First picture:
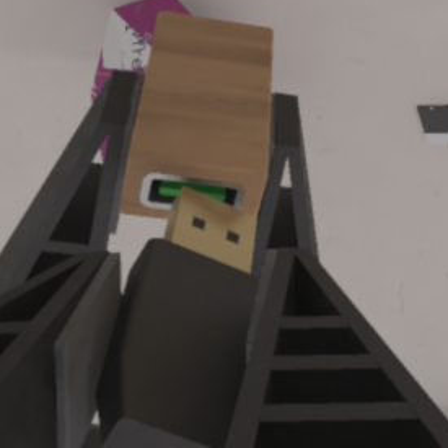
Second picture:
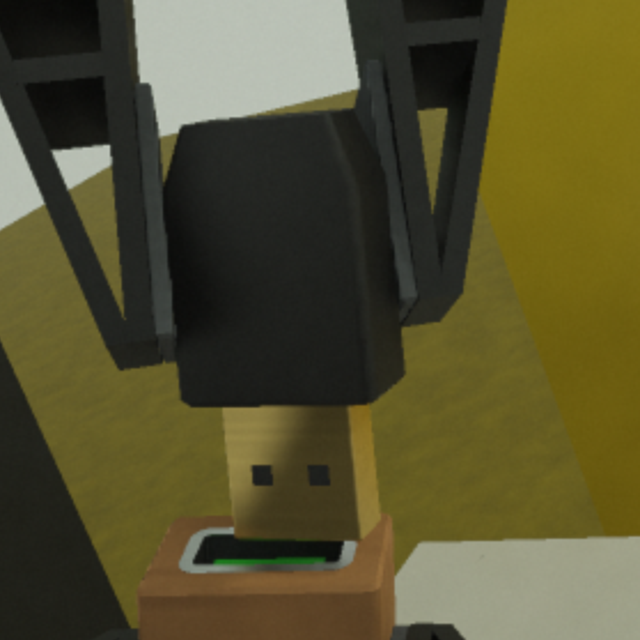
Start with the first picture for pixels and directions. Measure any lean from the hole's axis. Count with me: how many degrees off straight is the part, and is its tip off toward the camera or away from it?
7 degrees, away from the camera.

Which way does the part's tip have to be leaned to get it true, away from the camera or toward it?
Toward

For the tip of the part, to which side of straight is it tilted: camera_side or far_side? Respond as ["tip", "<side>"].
["tip", "far_side"]

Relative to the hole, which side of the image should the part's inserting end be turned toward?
Left

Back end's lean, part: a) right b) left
b

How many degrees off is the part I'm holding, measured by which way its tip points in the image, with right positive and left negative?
4°

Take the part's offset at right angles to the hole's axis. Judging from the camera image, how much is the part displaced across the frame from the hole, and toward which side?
3 mm toward the right

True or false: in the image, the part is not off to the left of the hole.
True

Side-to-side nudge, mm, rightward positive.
-3 mm

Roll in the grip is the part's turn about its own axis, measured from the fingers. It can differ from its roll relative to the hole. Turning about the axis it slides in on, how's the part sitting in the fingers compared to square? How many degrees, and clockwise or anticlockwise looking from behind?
30 degrees clockwise

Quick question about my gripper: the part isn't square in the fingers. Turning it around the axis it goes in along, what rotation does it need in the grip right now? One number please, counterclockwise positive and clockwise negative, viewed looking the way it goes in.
30°

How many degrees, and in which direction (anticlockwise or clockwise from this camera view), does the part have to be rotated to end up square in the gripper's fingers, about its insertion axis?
30°, anticlockwise

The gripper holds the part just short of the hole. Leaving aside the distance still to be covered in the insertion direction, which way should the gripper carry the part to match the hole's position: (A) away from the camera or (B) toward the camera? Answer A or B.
B

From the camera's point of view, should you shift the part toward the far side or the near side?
The near side

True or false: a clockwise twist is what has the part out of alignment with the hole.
True

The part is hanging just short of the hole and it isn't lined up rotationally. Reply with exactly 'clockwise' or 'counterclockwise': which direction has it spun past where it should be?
clockwise
